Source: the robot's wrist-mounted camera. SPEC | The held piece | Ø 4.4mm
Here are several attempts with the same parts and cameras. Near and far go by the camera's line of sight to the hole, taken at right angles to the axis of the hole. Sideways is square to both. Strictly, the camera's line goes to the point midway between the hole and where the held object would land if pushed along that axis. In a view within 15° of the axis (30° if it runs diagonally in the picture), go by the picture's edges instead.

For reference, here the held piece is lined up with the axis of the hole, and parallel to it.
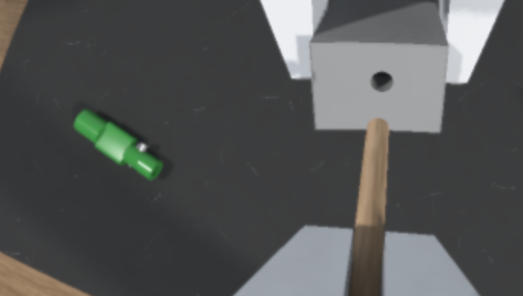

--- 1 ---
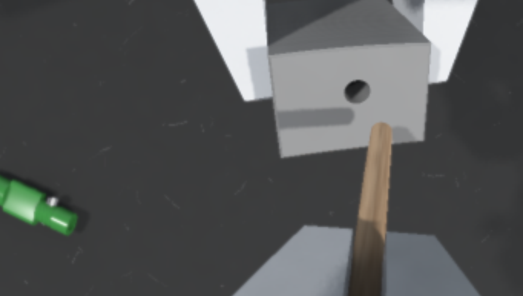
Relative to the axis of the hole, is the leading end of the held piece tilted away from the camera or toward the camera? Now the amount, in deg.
Away, 8 degrees
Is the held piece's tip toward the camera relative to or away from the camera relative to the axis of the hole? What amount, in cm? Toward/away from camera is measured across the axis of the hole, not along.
Away, 0.7 cm
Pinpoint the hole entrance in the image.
[357, 91]

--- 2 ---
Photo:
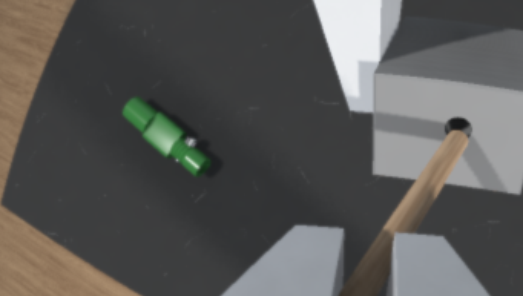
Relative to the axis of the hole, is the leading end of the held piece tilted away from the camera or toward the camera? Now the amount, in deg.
Away, 1 degree
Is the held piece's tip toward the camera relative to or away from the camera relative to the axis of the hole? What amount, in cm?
Away, 0.1 cm
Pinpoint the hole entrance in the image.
[458, 129]

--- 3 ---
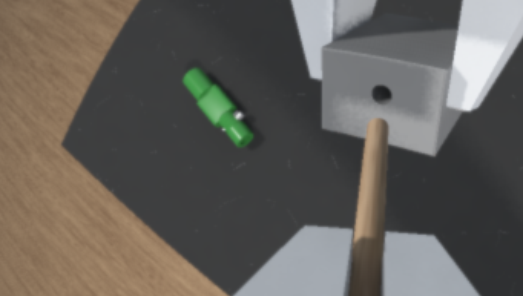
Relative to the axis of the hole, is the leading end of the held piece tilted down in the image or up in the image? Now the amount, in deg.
Up, 3 degrees
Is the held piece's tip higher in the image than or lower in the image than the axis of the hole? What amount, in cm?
Higher, 0.3 cm
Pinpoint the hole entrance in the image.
[381, 94]

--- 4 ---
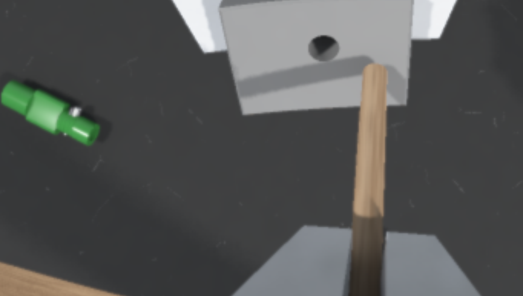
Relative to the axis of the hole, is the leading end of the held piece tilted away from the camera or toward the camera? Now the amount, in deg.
Toward, 10 degrees
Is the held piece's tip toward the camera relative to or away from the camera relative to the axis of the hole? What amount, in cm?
Away, 0.4 cm
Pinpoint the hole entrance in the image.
[323, 48]

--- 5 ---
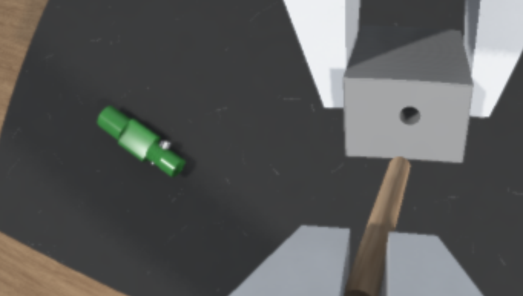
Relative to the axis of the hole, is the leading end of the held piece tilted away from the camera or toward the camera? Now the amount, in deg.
Away, 15 degrees
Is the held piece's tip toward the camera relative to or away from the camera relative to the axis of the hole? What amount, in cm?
Toward, 0.2 cm
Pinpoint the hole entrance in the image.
[409, 115]

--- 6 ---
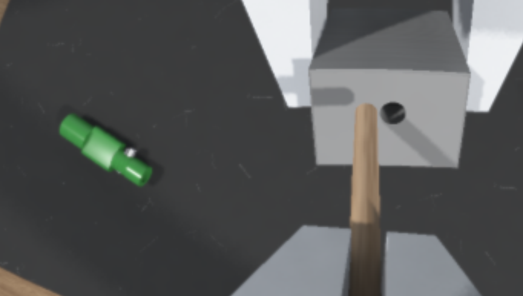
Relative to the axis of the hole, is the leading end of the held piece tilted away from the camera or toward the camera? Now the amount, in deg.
Toward, 4 degrees
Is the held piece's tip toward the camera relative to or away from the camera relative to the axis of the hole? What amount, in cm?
Toward, 0.4 cm
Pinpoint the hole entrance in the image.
[392, 113]

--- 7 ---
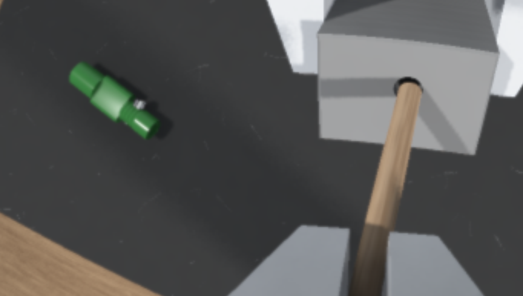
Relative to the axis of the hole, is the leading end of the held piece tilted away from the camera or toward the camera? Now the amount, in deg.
Toward, 9 degrees
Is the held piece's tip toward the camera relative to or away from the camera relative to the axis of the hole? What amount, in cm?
0.0 cm
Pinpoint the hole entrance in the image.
[408, 89]
